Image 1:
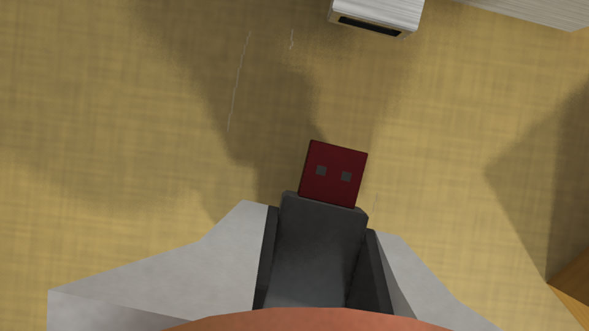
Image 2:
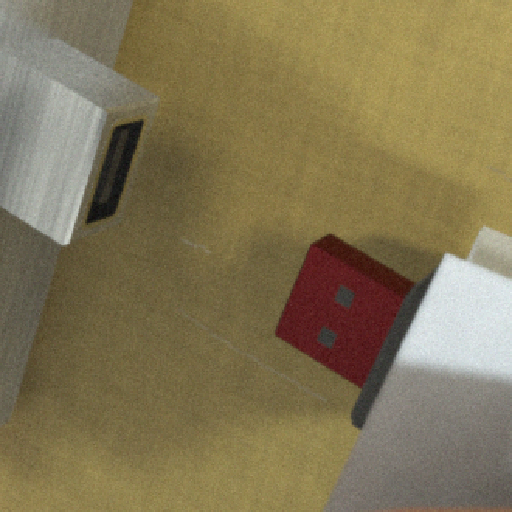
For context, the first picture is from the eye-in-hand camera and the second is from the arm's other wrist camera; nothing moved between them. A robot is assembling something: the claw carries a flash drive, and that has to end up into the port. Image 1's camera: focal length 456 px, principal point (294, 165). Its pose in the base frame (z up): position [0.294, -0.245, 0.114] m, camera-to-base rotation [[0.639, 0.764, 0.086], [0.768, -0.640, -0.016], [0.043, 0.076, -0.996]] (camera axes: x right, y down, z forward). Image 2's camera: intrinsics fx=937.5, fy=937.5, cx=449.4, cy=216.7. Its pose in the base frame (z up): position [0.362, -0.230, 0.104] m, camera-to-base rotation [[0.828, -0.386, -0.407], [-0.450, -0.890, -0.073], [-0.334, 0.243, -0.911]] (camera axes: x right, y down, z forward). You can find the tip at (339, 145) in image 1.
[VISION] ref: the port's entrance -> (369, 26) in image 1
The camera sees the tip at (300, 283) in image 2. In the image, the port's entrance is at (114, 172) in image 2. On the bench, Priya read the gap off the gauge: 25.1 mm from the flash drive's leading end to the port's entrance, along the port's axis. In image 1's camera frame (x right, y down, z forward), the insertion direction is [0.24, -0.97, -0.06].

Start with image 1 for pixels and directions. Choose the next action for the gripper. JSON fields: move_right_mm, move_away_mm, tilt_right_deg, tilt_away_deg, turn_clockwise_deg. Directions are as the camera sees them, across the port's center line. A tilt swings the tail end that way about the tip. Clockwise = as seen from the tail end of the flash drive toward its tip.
{"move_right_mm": 0.1, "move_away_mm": -0.3, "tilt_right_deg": 0, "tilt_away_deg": 0, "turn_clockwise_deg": 0}
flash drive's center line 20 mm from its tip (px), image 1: (315, 238)
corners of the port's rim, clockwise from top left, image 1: (340, 15), (402, 31), (395, 36), (337, 21)
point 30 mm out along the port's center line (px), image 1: (333, 169)
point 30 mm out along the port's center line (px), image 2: (338, 306)
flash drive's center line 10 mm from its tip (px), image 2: (379, 330)
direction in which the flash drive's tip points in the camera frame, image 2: [-0.85, -0.49, 0.18]
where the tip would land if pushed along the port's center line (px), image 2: (116, 172)
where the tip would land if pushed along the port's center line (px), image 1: (368, 26)
